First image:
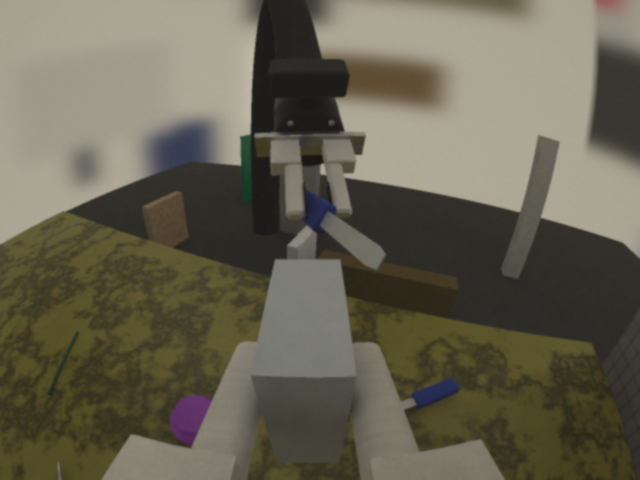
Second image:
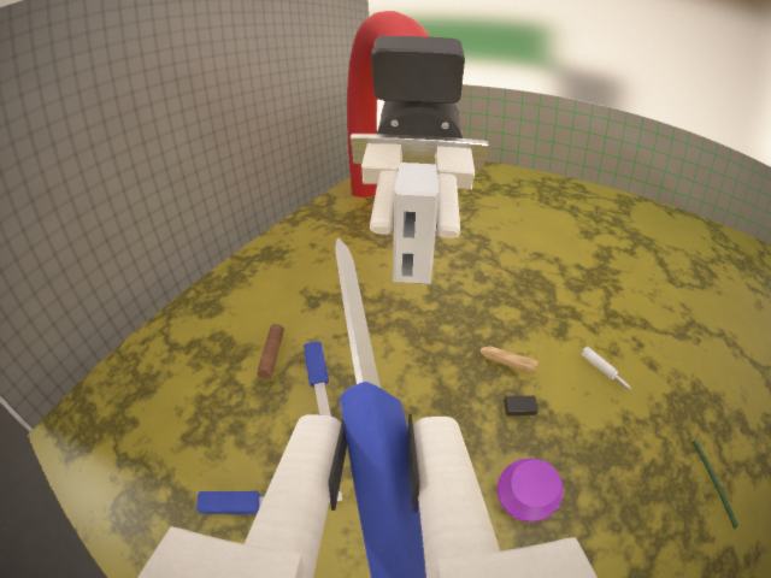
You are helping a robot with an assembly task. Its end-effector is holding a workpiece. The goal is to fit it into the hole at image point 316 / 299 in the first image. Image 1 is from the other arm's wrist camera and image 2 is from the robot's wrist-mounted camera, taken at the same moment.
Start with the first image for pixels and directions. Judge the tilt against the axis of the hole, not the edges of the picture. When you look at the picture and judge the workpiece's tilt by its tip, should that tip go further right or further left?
The tip should go further left.
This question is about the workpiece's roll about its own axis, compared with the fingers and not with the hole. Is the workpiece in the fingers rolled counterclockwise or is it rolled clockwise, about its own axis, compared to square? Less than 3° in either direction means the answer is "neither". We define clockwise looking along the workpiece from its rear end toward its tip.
counterclockwise
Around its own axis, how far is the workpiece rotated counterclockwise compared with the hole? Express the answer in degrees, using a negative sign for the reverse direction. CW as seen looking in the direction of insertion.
31
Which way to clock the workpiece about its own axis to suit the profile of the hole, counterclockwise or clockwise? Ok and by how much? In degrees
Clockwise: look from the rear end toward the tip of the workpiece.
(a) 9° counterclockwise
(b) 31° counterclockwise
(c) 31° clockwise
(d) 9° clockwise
c
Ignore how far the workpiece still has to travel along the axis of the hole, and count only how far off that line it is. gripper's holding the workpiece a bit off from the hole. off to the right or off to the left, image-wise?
to the right
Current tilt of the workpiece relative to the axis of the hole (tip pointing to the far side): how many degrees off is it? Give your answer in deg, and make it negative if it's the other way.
-3
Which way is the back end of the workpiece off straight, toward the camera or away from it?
Away from the camera, by 3°.
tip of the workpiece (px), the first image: x=381, y=262
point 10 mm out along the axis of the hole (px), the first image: x=315, y=282
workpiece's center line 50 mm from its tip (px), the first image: x=337, y=228
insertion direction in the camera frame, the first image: [0.00, 0.46, -0.89]
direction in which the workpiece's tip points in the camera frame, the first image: [0.30, 0.32, -0.90]
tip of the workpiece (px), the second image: x=342, y=243
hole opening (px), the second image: x=409, y=225
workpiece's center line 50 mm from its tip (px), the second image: x=359, y=336
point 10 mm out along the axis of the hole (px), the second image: x=408, y=235
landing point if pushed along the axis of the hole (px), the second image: x=352, y=220
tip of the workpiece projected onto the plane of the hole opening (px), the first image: x=393, y=295
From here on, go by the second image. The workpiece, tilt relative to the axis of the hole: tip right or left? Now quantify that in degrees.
left, 19°
